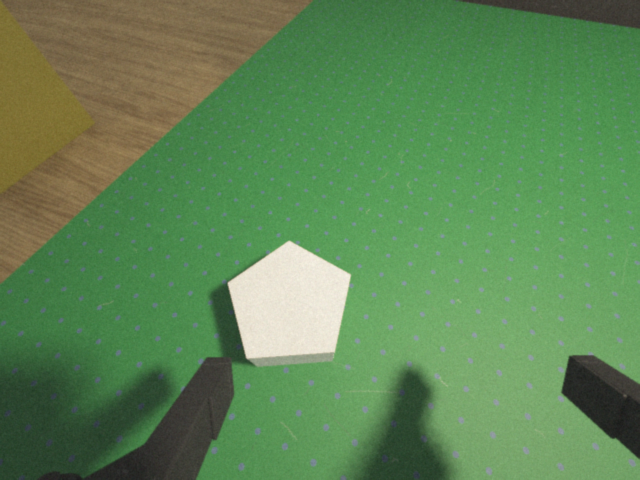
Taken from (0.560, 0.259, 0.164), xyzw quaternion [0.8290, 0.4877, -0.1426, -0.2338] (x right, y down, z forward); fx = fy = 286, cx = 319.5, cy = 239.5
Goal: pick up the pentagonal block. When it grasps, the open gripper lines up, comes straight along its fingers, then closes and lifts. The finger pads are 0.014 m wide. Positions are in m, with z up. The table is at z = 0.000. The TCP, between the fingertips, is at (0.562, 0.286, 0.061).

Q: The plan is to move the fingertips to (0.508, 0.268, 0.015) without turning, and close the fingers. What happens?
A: It's held firmly, and lifts cleanly.

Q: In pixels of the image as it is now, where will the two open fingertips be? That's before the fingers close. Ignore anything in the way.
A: (189, 308) and (392, 307)

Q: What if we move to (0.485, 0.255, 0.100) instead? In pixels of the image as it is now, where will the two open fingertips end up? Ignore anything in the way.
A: (19, 176) and (371, 173)
